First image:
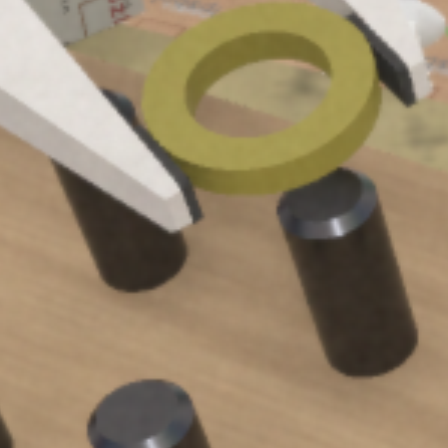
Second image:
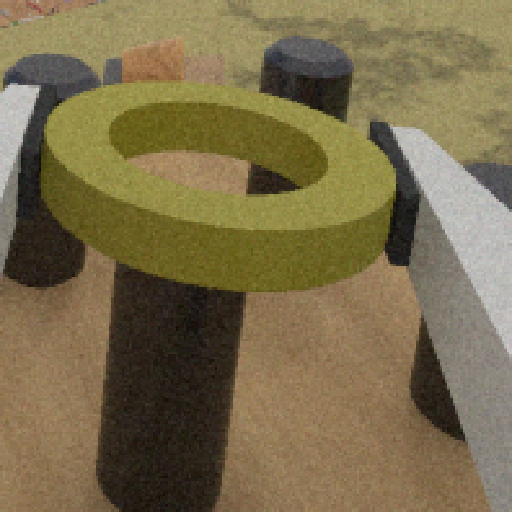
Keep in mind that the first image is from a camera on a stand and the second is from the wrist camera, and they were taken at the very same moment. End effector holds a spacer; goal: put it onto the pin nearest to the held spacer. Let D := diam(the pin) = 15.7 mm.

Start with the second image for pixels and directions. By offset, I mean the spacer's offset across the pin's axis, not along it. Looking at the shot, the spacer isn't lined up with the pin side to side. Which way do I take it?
Left
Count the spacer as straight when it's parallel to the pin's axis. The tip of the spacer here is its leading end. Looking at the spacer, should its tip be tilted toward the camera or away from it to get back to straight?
away
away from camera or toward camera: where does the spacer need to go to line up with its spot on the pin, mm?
away from camera, 10.7 mm
